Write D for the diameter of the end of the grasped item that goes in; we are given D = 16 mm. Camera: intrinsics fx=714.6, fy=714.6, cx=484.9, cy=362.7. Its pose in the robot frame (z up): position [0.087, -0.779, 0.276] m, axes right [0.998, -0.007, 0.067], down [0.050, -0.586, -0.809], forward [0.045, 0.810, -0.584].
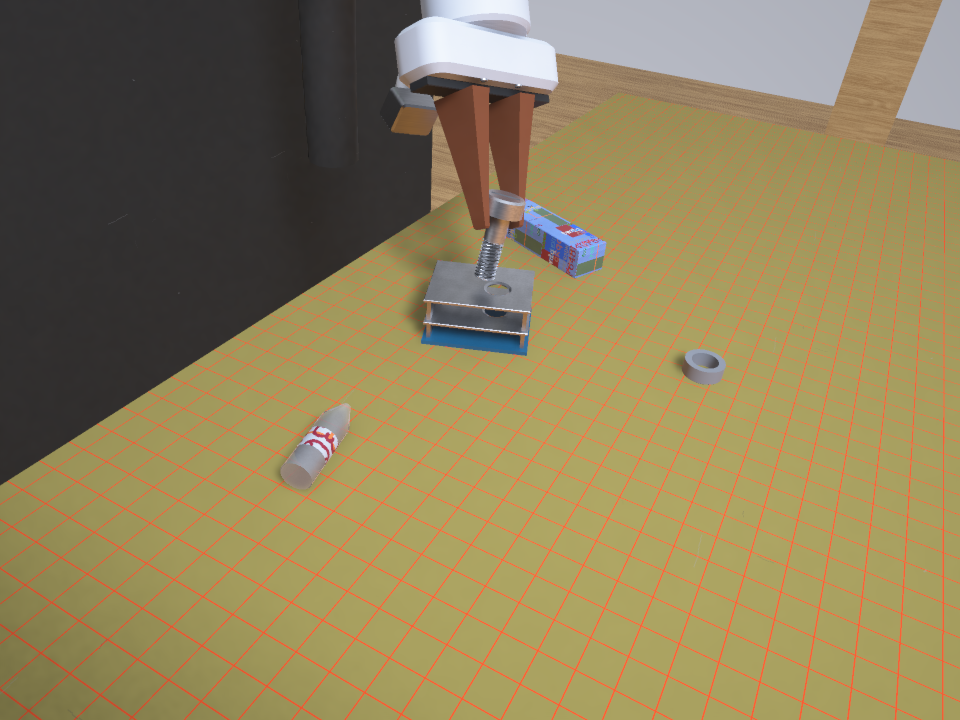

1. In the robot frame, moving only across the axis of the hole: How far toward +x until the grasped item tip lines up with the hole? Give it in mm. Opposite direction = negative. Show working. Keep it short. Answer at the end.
Move to the right ≈ 10.9 mm, along [1.00, -0.05, 0.00]
Move further from the camera ≈ -0.5 mm, along [0.05, 1.00, 0.00]
x: 10.9 × 1.0 + -0.5 × 0.05 = 10.9 mm
Answer: +10.9
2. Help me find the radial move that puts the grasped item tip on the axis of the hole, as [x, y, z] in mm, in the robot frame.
[10.9, -1.0, 0.0]
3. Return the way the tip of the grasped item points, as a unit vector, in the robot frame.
[-0.18, -0.14, -0.97]
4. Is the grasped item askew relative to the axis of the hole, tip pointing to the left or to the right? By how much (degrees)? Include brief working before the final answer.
Tip at [484, 276]
50 mm back along its center line: [501, 212]
If it were straight, that would be at [488, 214]
The difference has a component of 12.3 px to the right
At about 1.42 px/mm, that's 12.3 / 1.42 = 8.7 mm
Its tail end leans asin(8.7 / 50) = 10° that way, so its tip points to the left
Answer: left, 10 deg
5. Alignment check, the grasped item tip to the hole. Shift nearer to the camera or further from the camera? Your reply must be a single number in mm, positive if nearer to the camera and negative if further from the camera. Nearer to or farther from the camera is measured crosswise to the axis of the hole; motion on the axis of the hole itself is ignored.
+0.5
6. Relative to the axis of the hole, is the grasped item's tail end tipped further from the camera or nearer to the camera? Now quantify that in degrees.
further, 9 deg
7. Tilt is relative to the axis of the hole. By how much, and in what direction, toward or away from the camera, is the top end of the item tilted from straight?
9° away from the camera
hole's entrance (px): [497, 288]
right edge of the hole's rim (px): [509, 289]
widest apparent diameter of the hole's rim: 23 px
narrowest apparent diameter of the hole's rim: 11 px
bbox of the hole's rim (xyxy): [486, 282, 509, 294]
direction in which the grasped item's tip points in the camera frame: [-0.24, 0.86, 0.45]
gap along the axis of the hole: 8.7 mm
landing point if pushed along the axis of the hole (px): [483, 286]
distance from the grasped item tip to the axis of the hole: 10.9 mm
